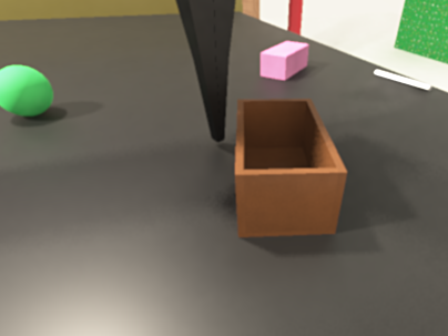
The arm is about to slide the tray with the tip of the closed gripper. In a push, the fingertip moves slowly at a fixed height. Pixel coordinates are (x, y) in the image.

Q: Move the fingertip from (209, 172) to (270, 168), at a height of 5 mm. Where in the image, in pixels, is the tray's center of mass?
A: (279, 163)

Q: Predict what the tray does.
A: It slides, and turns clockwise by about 25° (seen from above).
